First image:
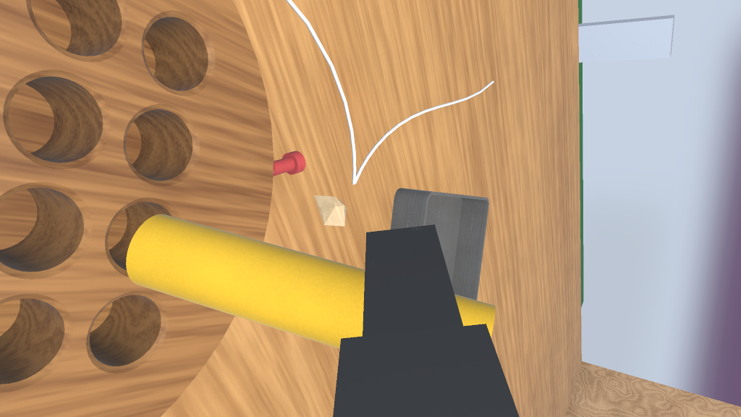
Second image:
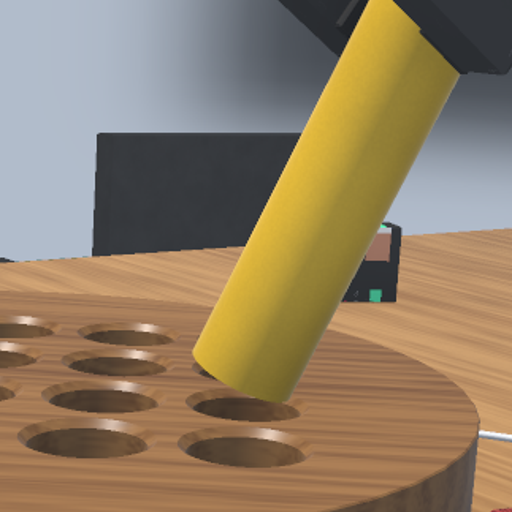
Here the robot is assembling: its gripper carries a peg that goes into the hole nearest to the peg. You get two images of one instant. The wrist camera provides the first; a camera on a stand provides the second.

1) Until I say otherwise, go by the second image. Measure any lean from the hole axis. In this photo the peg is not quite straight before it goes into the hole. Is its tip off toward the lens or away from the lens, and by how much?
Away from the lens, 5°
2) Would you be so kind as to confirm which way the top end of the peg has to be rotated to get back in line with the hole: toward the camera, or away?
Away
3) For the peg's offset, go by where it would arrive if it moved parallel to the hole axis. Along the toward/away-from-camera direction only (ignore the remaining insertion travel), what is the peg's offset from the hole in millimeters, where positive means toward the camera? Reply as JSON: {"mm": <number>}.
{"mm": 3}
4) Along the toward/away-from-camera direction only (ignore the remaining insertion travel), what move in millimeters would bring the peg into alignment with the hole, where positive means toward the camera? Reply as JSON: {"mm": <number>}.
{"mm": -3}
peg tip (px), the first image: (153, 249)
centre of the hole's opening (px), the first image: (147, 238)
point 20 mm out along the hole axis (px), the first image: (181, 248)
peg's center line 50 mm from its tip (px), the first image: (290, 290)
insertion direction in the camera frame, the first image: [-0.81, -0.12, 0.57]
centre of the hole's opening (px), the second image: (247, 404)
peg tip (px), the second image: (241, 373)
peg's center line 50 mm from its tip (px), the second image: (342, 178)
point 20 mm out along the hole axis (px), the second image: (252, 319)
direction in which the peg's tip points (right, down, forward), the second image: [-0.45, 0.86, 0.23]
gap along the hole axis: 0.8 cm
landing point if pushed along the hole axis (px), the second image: (239, 407)
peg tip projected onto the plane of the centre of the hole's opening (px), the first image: (141, 245)
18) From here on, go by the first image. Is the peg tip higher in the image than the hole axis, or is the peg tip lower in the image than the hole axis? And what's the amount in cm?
lower, 0.3 cm
